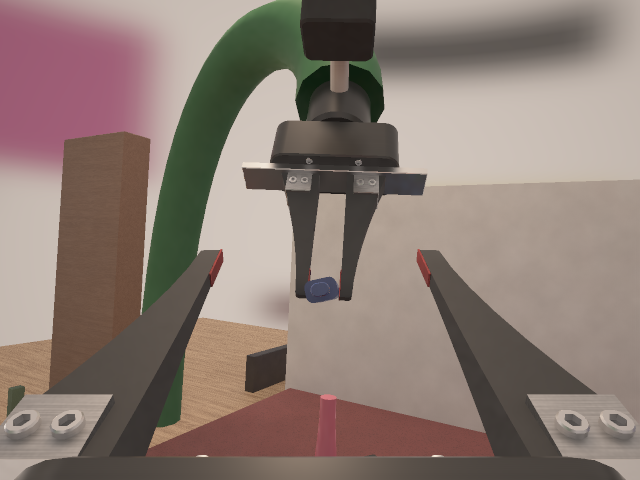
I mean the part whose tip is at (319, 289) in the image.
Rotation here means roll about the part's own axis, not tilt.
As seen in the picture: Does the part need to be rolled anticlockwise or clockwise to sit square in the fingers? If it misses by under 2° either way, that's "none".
Clockwise
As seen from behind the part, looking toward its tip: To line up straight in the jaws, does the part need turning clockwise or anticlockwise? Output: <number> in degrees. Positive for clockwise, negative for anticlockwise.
-15
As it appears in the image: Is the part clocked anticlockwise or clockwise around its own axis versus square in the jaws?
Anticlockwise
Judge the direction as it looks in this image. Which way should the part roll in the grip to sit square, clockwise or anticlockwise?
Clockwise
